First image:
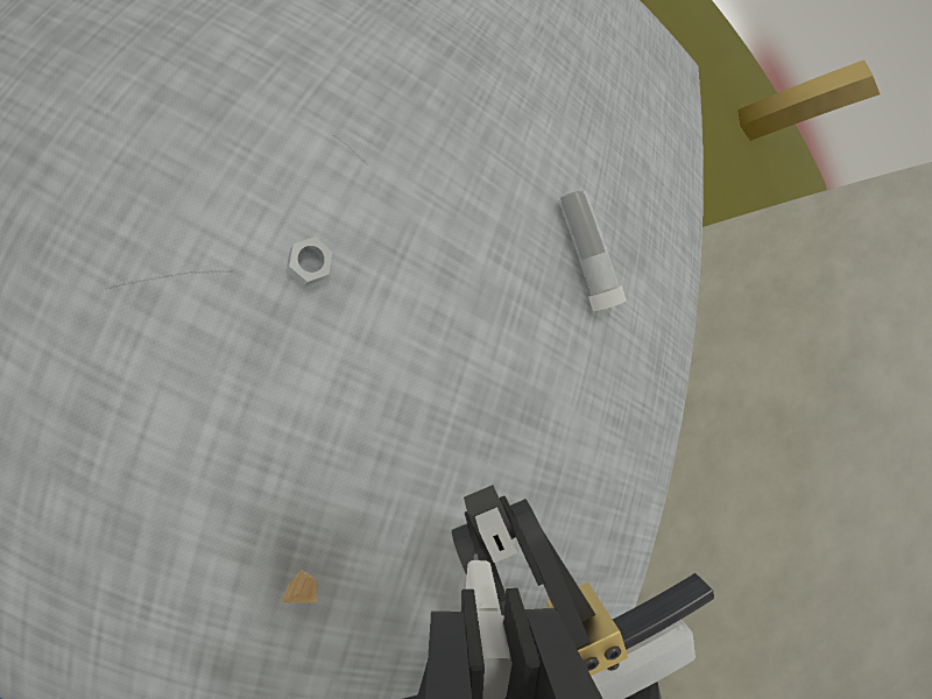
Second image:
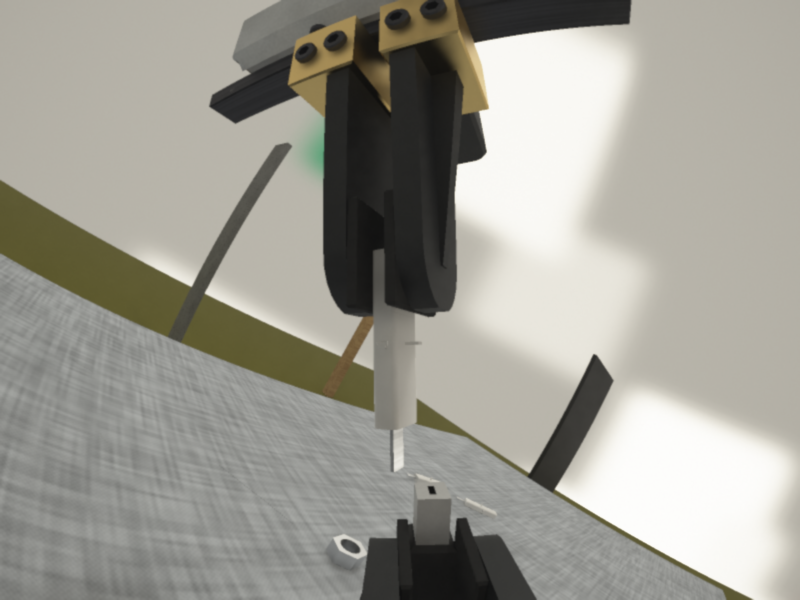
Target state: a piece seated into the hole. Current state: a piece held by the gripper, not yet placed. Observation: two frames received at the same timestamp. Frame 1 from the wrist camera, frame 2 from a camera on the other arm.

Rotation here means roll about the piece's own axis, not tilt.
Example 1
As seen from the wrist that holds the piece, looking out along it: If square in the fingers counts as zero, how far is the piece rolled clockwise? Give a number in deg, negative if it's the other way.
3
